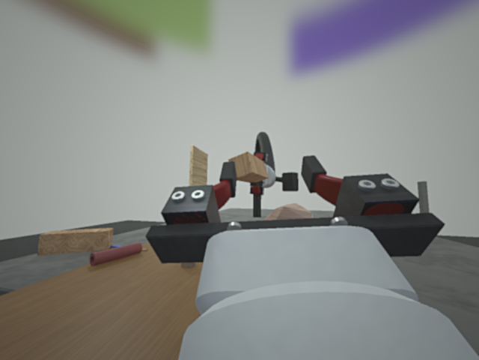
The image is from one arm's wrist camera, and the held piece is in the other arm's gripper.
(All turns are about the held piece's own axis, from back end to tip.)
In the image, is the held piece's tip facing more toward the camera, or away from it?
toward
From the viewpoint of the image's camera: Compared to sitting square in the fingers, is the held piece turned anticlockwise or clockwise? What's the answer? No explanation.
anticlockwise
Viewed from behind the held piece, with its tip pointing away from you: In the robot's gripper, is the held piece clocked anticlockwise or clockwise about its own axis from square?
clockwise
